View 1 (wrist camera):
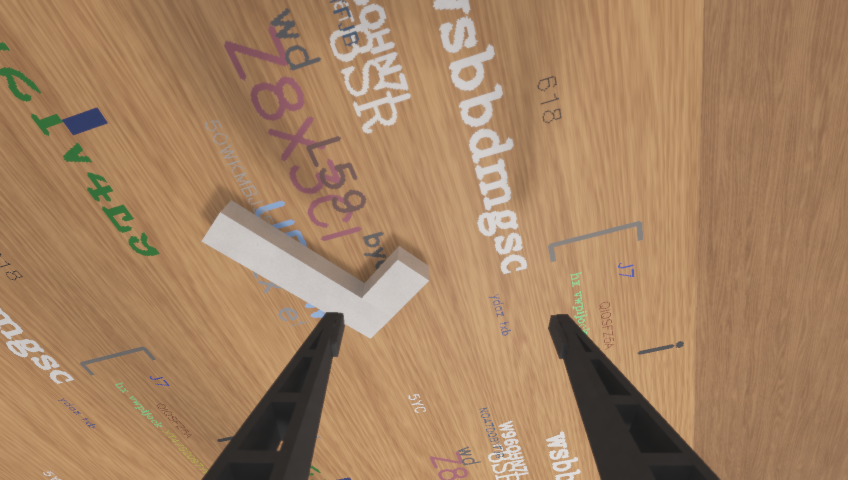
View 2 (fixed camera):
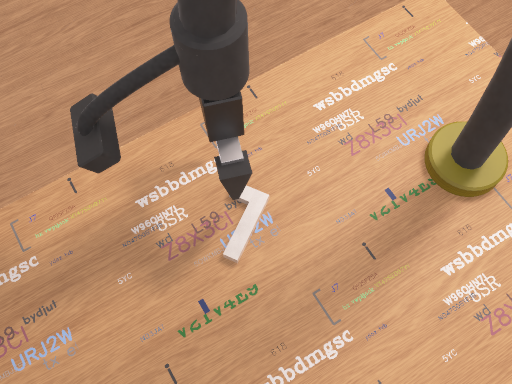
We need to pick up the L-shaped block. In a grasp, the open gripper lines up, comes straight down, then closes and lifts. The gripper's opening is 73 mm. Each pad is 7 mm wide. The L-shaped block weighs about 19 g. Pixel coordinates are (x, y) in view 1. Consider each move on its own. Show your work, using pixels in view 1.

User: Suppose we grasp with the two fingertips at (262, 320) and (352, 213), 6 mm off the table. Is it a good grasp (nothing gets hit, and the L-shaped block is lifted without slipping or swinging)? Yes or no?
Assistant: Way in: clear.
The fingers overlap it by 5 mm from their tips.
Width at the pads: 16 mm
Once gripped, the pads press on it head-on.
Weight: about 19 g
Center of mass: (327, 275), 11 mm horizontally from the middle of where it's gripped
The pads can hold that.
Answer: Yes

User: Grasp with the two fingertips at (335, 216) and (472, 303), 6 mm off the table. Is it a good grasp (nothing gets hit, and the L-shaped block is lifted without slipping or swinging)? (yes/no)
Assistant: Way in: clear.
The fingers overlap it by 5 mm from their tips.
Width at the pads: 16 mm
Once gripped, the pads press on it head-on.
Weight: about 19 g
Center of mass: (327, 275), 38 mm horizontally from the middle of where it's gripped
The pads can hold that.
Answer: yes

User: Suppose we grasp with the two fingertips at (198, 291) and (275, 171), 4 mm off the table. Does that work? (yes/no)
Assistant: Way in: clear.
The fingers overlap it by 7 mm from their tips.
Width at the pads: 16 mm
Once gripped, the pads press on it head-on.
Weight: about 19 g
Center of mass: (327, 275), 41 mm horizontally from the middle of where it's gripped
The pads can hold that.
Answer: yes

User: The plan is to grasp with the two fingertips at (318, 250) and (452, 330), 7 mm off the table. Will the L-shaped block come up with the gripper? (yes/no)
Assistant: Way in: clear.
The fingers overlap it by 4 mm from their tips.
Width at the pads: 16 mm
Once gripped, the pads press on it head-on.
Weight: about 19 g
Center of mass: (327, 275), 28 mm horizontally from the middle of where it's gripped
The pads can hold that.
Answer: yes

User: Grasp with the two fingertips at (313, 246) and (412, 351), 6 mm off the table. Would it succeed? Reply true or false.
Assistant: Way in: clear.
The fingers overlap it by 5 mm from their tips.
Width at the pads: 19 mm
Once gripped, the pads press on it about 15° from head-on.
Weight: about 19 g
Center of mass: (327, 275), 17 mm horizontally from the middle of where it's gripped
The pads can hold that.
Answer: true

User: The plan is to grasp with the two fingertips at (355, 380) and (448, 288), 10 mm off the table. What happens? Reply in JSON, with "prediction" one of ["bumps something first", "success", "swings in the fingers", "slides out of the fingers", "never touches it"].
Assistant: Way in: clear.
Between the pads: nothing. They close 6 mm to the side of it.
Answer: {"prediction": "never touches it"}
